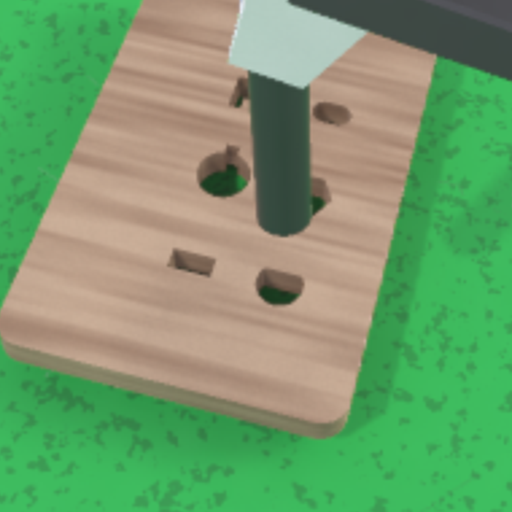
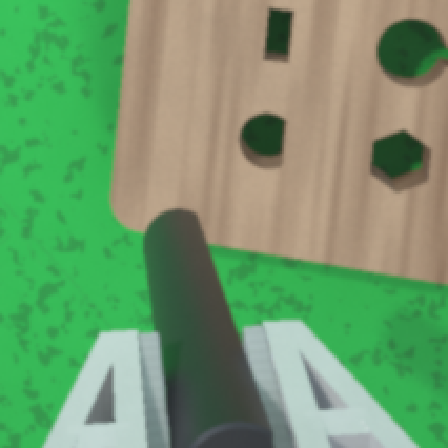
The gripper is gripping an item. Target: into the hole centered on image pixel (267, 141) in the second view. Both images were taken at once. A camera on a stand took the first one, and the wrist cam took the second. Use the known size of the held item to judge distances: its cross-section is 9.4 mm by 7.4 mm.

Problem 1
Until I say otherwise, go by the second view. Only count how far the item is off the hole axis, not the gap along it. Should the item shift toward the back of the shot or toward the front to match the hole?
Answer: Toward the front
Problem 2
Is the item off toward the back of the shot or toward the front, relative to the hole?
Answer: Toward the back
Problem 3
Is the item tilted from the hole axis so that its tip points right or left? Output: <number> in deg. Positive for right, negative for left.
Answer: -9
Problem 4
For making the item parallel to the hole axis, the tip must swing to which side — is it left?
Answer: No
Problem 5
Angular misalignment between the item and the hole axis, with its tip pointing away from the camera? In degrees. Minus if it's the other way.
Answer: 6
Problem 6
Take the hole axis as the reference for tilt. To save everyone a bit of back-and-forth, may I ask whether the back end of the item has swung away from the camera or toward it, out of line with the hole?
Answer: Toward
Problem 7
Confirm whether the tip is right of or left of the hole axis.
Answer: Left
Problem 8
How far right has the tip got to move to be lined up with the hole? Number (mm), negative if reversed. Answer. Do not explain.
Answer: 11
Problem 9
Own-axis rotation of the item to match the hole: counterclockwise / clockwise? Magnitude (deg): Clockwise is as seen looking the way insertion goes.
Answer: Clockwise, 10 deg
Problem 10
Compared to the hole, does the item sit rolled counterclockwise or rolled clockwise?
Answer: Counterclockwise
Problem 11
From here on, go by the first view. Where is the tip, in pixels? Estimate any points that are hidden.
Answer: (284, 216)
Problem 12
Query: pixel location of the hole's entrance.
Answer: (279, 284)
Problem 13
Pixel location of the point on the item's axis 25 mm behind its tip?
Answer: (279, 107)
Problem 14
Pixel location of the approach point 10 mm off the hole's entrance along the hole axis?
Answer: (280, 258)
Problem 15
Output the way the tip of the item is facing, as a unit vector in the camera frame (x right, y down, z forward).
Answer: [0.01, 0.78, 0.63]
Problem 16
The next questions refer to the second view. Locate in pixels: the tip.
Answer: (178, 244)
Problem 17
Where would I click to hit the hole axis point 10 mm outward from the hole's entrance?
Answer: (267, 159)
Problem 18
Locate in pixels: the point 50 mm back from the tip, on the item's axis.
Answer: (227, 439)
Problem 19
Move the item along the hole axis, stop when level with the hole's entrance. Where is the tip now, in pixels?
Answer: (202, 146)
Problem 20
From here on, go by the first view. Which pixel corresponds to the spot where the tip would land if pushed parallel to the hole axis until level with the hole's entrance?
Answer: (278, 336)
